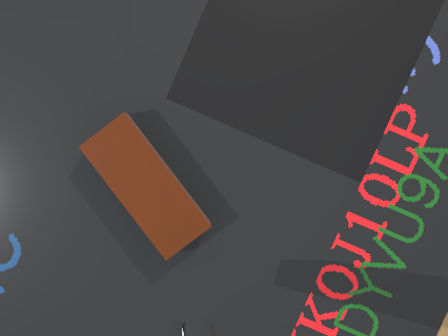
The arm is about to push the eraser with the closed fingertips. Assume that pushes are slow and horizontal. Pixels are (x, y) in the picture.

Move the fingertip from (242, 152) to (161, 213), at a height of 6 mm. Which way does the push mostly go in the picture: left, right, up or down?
left

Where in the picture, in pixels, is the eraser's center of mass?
(146, 185)

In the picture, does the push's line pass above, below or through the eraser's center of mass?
Below it

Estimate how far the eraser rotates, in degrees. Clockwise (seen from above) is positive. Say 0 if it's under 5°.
40
